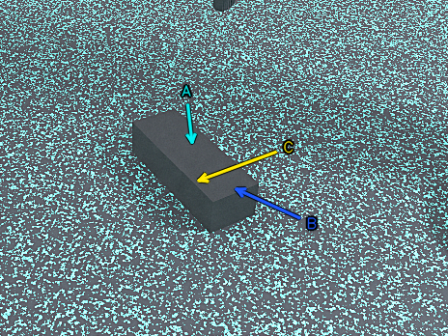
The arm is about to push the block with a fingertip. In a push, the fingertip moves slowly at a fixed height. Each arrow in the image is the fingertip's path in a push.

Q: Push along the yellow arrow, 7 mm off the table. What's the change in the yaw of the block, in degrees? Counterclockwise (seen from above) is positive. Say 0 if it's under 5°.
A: -28
